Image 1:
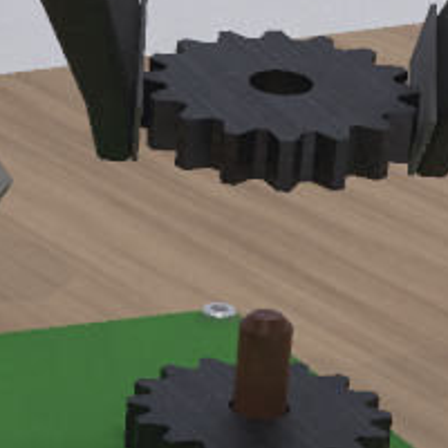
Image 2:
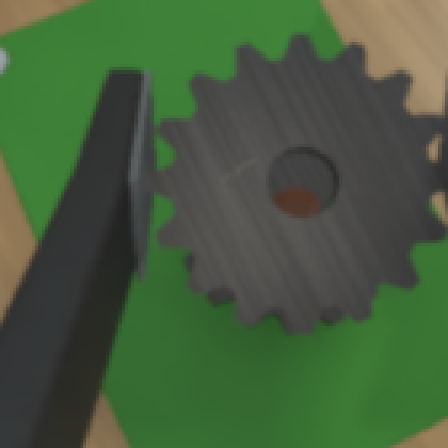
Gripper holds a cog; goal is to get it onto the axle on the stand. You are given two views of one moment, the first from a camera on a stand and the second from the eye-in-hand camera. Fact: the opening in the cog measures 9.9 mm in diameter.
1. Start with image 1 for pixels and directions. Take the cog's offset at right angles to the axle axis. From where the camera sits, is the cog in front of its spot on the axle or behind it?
in front

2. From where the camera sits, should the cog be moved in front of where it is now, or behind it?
behind

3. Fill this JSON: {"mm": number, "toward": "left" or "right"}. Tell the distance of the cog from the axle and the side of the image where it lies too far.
{"mm": 0.9, "toward": "left"}

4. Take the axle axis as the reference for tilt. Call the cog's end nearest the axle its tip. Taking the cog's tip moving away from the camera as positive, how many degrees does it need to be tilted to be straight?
-8°
